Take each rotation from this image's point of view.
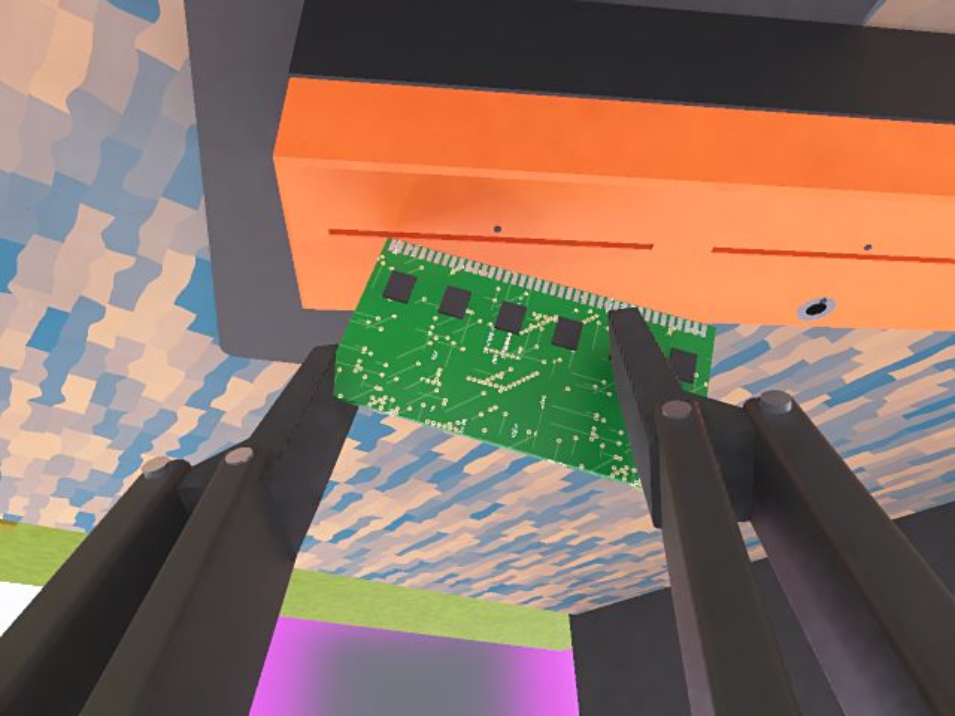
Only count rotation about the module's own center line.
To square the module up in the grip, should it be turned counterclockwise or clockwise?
counterclockwise

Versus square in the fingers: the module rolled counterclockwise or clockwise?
clockwise
